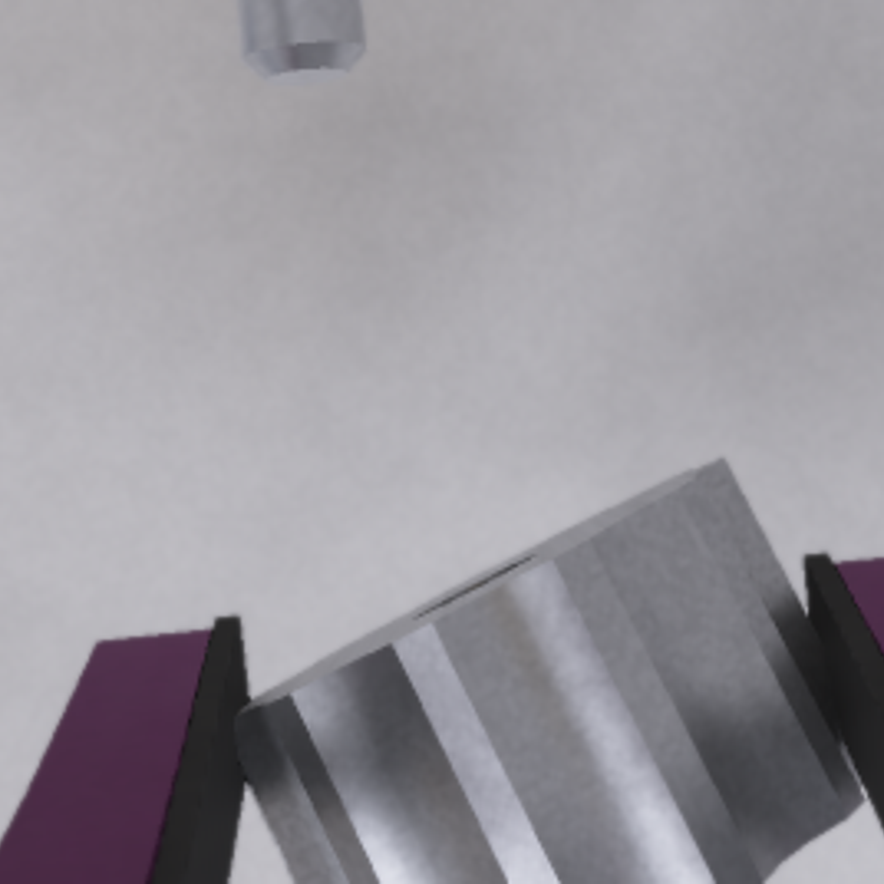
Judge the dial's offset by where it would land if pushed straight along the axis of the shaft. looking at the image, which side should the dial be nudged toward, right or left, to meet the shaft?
left
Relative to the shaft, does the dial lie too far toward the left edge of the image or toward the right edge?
It lies too far toward the right edge.
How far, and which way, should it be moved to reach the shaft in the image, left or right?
5.7 mm left
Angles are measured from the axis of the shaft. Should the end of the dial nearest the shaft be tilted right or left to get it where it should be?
right
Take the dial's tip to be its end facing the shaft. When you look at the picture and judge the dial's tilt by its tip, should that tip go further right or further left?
The tip should go further right.
